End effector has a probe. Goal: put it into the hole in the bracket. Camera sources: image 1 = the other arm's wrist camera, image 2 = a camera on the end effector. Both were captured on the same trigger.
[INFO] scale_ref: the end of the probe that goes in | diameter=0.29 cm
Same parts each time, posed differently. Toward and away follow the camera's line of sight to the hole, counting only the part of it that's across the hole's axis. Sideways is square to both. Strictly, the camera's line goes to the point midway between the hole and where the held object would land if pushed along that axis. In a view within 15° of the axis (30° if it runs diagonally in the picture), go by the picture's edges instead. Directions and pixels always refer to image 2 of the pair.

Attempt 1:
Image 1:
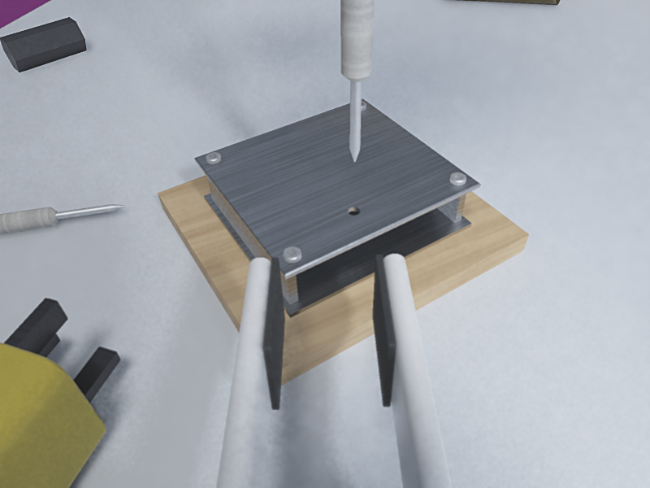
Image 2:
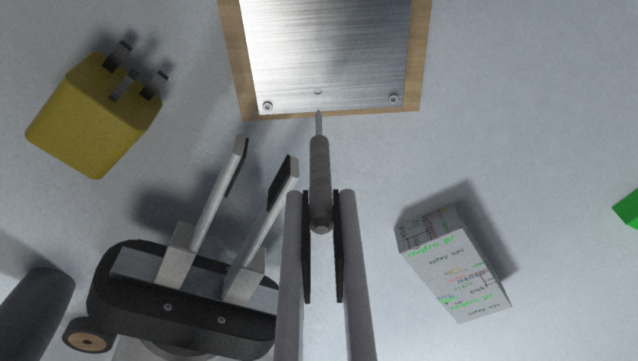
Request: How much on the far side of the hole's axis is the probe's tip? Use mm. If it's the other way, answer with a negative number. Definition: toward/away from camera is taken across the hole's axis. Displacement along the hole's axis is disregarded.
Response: 0.0
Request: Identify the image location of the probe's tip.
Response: (318, 109)
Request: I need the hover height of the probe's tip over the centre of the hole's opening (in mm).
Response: 19.5

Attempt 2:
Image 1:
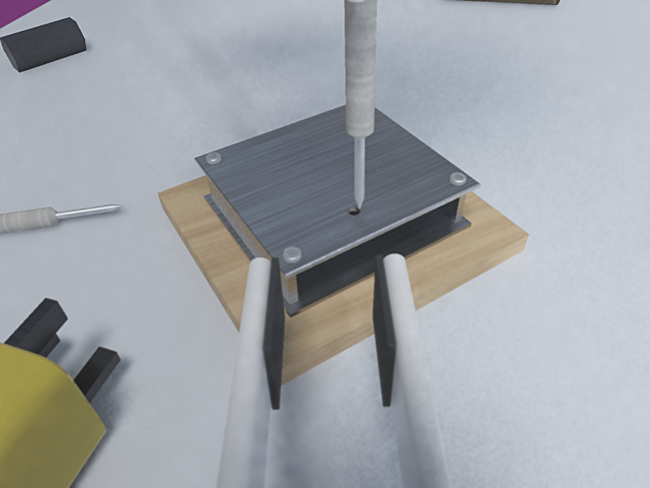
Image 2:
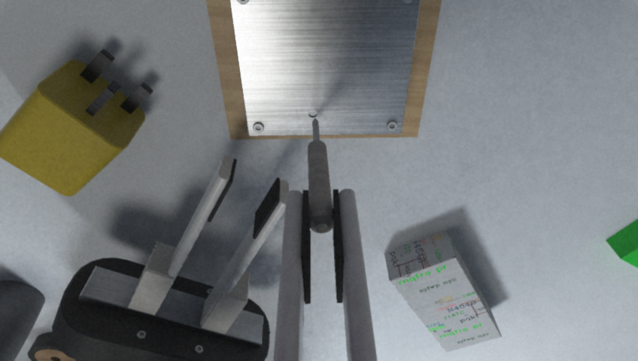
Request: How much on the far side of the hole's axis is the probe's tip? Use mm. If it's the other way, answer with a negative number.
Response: 1.5
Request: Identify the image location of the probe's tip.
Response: (315, 118)
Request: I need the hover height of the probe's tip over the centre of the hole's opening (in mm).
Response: 1.6

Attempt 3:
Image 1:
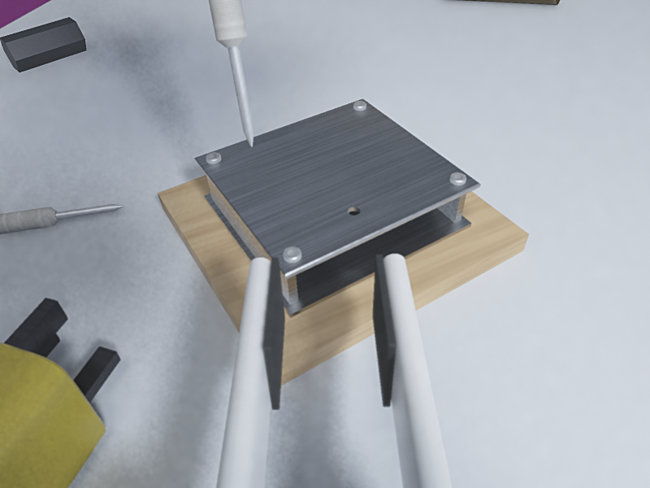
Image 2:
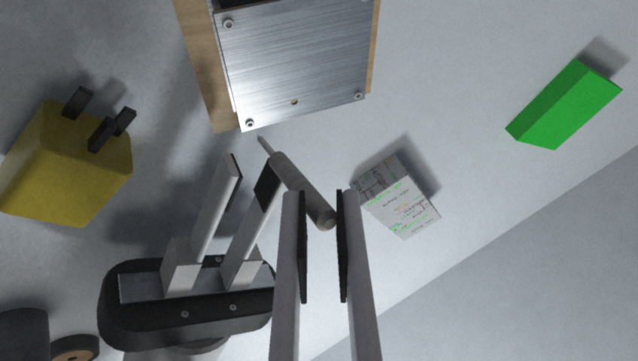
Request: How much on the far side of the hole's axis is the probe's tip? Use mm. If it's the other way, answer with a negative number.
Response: -16.6
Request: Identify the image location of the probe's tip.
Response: (257, 135)
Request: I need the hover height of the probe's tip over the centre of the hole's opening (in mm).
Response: 28.8

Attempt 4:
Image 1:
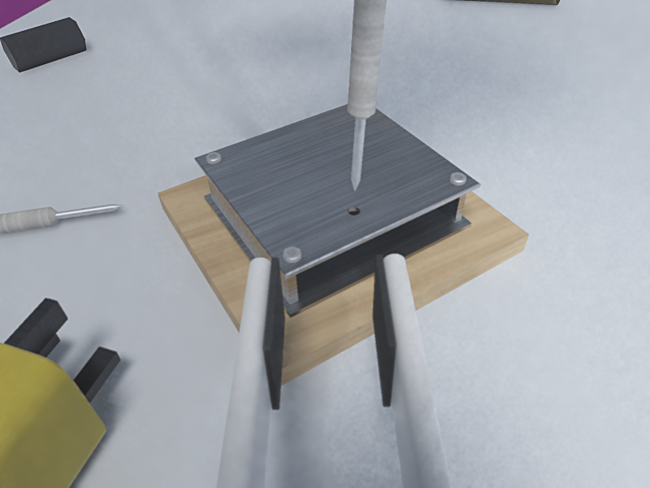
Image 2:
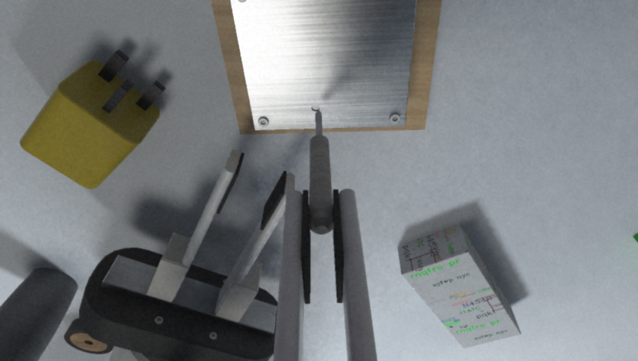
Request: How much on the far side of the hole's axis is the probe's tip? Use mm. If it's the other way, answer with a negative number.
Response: -2.5
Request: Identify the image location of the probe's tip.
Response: (318, 109)
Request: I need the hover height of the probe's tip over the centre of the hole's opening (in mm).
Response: 6.2

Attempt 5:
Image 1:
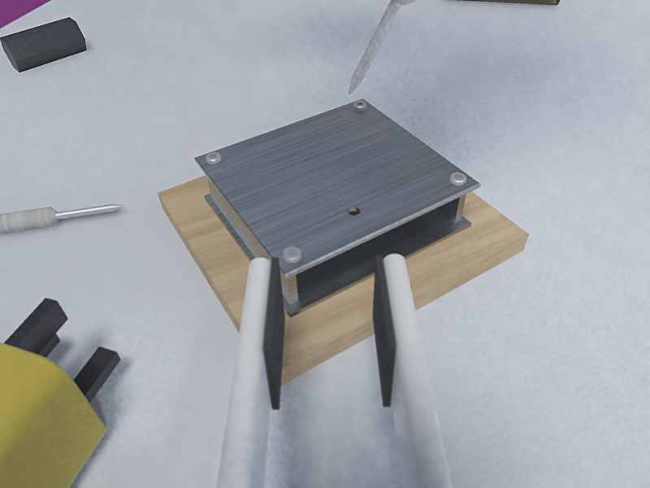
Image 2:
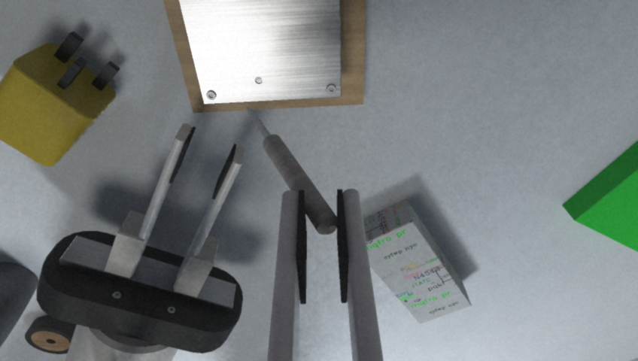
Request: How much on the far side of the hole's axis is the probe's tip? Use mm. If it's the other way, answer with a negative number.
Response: -3.2
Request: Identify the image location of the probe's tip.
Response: (247, 106)
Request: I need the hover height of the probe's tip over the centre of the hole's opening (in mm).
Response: 39.3

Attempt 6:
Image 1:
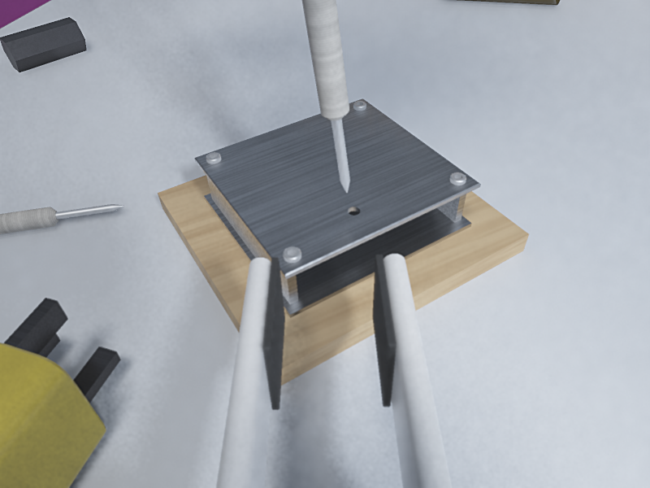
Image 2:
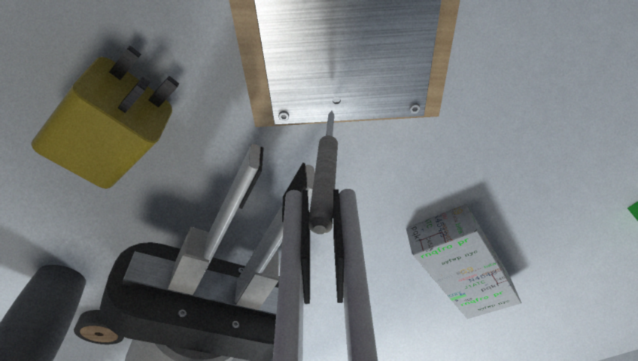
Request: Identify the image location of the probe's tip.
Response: (331, 110)
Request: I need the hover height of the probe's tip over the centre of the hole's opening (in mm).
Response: 8.9
